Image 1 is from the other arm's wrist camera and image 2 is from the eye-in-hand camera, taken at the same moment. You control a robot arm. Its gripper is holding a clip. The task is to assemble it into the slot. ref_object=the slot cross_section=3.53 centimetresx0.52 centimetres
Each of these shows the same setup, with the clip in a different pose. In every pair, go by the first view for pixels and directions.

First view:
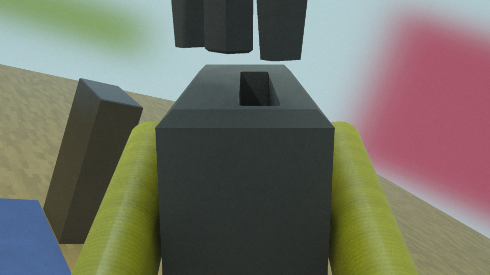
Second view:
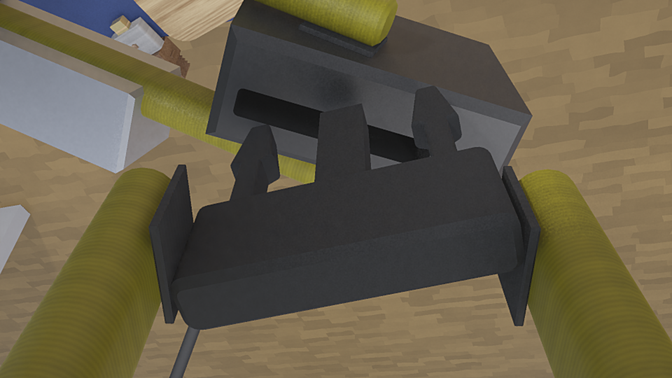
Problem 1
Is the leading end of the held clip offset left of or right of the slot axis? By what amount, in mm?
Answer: 4.4 mm left
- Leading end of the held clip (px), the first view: (228, 52)
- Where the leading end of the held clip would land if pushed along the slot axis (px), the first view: (228, 84)
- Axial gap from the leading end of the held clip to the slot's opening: 5.0 mm

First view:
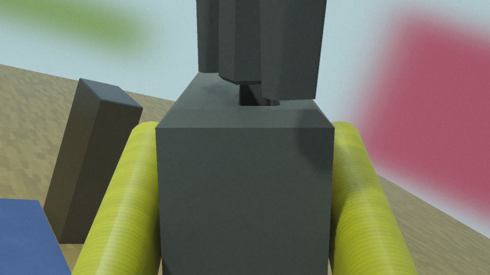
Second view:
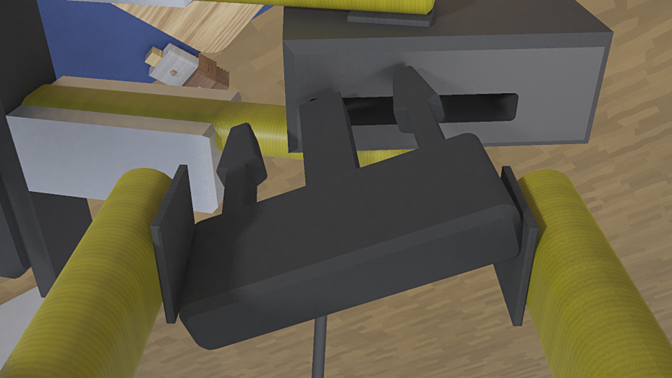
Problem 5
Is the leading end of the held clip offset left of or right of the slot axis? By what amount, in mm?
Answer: 1.7 mm left
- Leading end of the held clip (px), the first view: (243, 81)
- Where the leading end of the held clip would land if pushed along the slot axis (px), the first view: (244, 102)
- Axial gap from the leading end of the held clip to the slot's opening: 2.6 mm

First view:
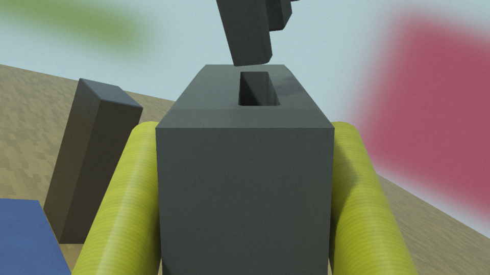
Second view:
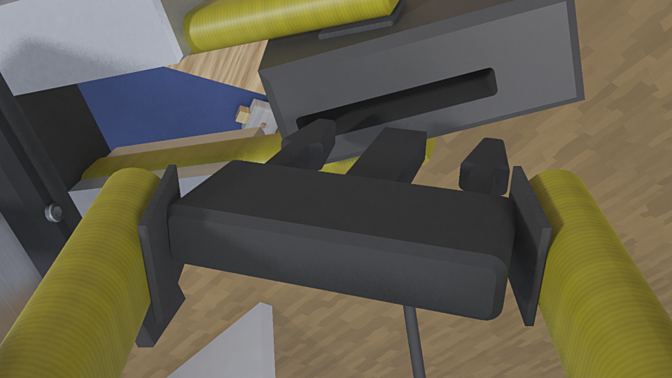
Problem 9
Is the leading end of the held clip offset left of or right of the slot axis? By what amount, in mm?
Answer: 2.7 mm right
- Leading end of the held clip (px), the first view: (274, 24)
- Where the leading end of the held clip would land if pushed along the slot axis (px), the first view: (273, 84)
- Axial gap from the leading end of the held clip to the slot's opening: 9.2 mm

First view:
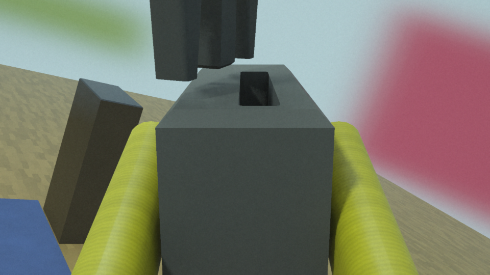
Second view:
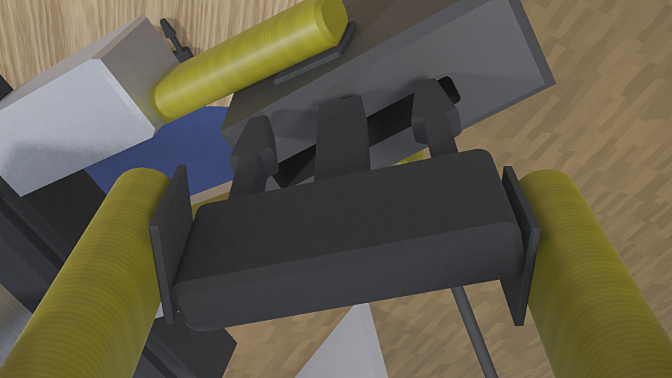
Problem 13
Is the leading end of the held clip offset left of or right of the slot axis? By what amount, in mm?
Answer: 6.7 mm left
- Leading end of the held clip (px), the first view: (213, 66)
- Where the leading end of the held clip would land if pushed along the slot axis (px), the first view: (213, 84)
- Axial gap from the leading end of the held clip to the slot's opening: 2.9 mm
